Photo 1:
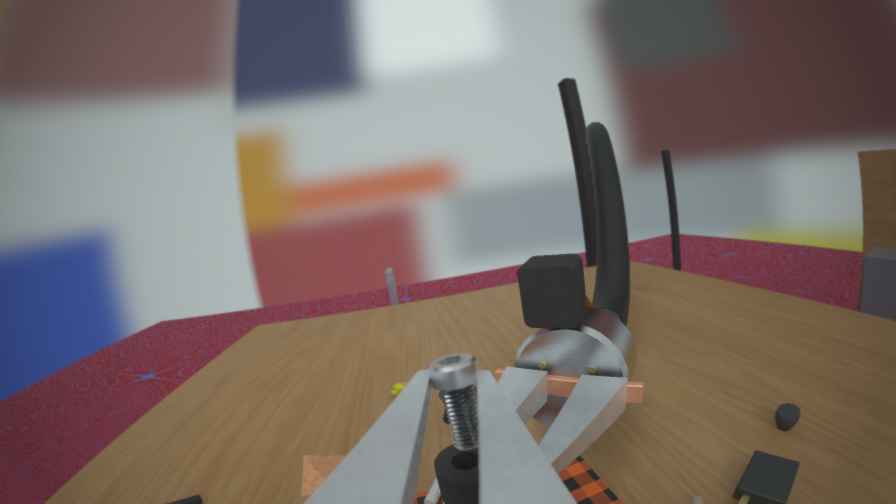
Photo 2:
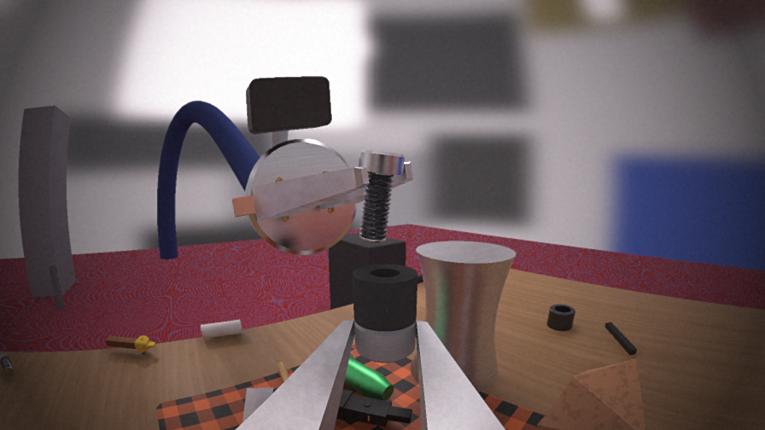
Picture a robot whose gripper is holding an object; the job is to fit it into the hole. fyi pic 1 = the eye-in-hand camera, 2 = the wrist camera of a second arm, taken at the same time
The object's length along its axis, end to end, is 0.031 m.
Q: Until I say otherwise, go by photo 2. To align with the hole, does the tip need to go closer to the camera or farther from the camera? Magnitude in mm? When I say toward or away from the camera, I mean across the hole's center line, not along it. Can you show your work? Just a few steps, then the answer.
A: Photo 2: tip at [372, 238], hole at [385, 272]
Photo 1: tip at [469, 443], hole at [465, 460]
Let g be the gap along the axis, d the offset away from photo 2's camera, and s the offset to the right in photo 2
s ≈ -4.4 mm
In photo 2 it looks 12.3 mm out along the axis: 0.96 g + 0.29 d + 0.01 s = 12.3
In photo 1 it looks 5.8 mm out along the axis: 0.74 g - 0.55 d + 0.39 s = 5.8
Solving: g = 12.1 mm, d = 2.6 mm
Answer: Closer, 2.6 mm
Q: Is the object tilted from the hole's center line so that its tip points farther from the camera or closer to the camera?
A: Farther
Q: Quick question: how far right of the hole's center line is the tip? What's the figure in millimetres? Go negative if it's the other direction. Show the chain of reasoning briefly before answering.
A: Tip at [372, 238], hole at [385, 272]
Gap along the axis ≈ 12.1 mm
Pushed straight in, it lands at [372, 270]
Its miss has a component of 12.1 px left
Scale that way ≈ 2.76 px/mm
Offset = 12.1 / 2.76 = 4.4 mm
Answer: -4.4
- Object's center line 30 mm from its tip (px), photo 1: [451, 362]
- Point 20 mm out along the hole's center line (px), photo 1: [458, 418]
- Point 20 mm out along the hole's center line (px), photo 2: [384, 217]
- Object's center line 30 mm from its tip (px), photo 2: [382, 154]
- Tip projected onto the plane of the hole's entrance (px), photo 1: [473, 467]
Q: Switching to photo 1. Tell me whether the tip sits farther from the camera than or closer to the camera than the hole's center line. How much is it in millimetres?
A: Closer, 4.7 mm
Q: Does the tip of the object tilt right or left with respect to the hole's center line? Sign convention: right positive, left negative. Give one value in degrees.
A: 3
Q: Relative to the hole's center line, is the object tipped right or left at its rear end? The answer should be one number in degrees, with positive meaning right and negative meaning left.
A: -3
